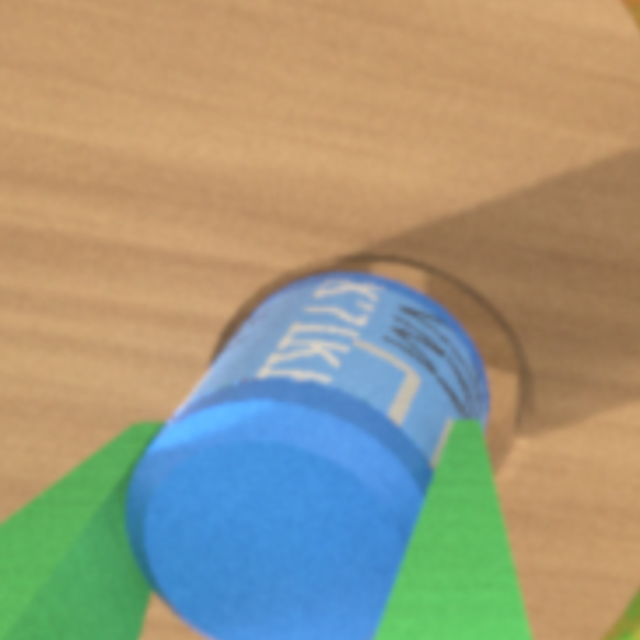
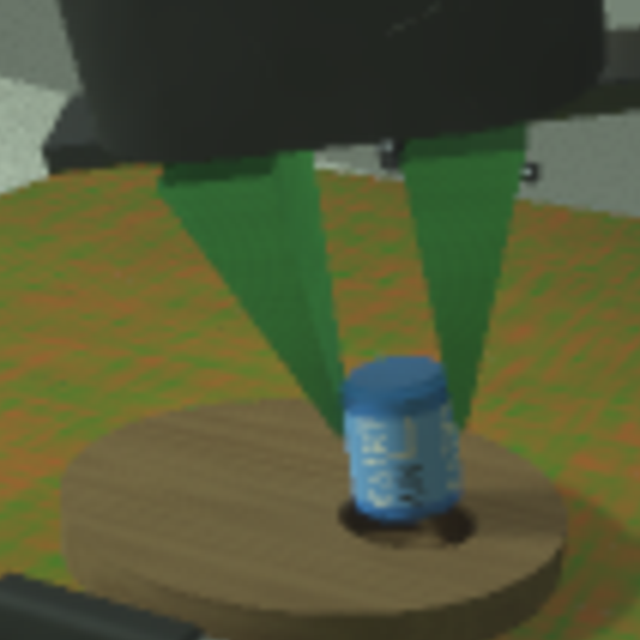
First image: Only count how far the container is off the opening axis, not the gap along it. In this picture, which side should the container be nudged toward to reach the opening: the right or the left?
It should be nudged toward the right.
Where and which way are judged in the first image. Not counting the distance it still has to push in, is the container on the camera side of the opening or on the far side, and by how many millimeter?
On the camera side, 3.2 mm.
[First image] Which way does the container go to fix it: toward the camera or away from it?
Away from the camera, 3.2 mm.
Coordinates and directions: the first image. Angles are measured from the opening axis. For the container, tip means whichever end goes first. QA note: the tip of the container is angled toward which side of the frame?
Right
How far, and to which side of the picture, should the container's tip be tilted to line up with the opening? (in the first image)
10° to the left
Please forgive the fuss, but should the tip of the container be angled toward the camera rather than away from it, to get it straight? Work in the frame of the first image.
No
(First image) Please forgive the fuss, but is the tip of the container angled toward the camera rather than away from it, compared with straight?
Yes
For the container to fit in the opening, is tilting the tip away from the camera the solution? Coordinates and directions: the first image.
Yes
